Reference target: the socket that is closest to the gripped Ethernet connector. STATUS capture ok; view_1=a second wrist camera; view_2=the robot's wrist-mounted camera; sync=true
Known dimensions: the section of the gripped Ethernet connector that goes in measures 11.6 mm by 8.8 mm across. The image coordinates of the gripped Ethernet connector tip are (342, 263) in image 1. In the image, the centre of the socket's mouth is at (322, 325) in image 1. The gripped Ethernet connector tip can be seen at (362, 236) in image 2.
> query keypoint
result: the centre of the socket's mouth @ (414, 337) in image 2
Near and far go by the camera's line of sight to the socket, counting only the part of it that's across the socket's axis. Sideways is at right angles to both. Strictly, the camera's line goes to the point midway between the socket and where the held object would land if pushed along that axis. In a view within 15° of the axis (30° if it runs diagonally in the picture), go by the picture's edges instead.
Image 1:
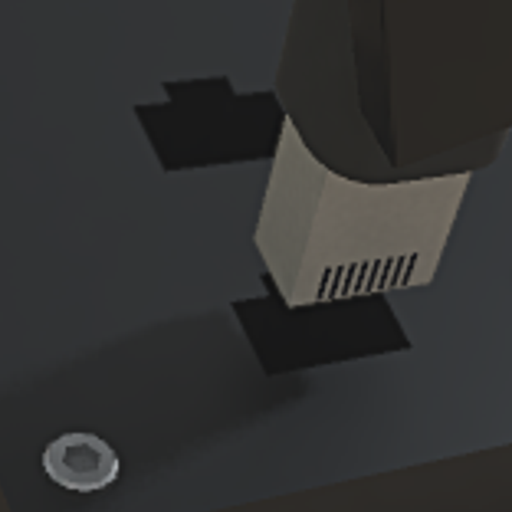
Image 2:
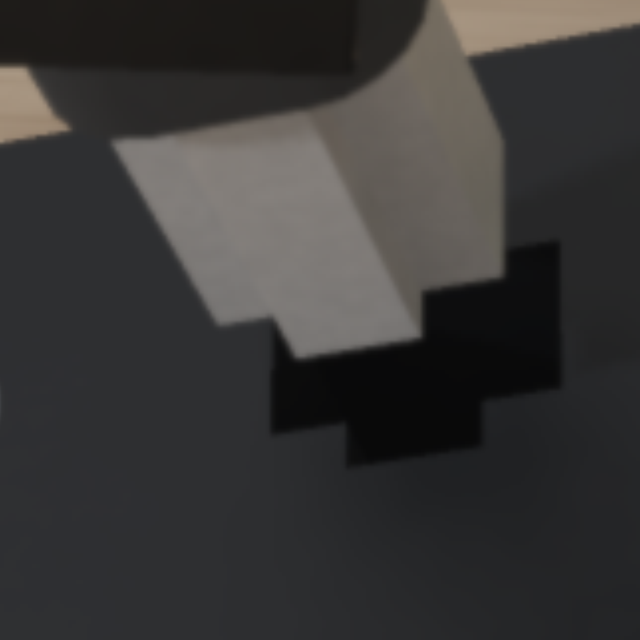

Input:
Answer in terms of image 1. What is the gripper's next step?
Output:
It's lined up and straight, so guide it straight in.
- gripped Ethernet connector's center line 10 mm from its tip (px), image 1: (372, 168)
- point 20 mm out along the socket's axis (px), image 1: (380, 138)
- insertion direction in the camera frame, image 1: [-0.31, 0.56, 0.77]
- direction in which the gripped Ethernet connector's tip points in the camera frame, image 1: [-0.32, 0.56, 0.76]
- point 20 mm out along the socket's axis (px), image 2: (259, 28)
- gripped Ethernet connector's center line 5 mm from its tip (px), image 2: (323, 159)
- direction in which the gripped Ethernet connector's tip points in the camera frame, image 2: [0.29, 0.45, 0.85]
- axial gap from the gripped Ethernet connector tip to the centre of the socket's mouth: 7 mm
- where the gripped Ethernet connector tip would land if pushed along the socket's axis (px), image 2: (413, 337)
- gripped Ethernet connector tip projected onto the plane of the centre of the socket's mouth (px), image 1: (323, 325)
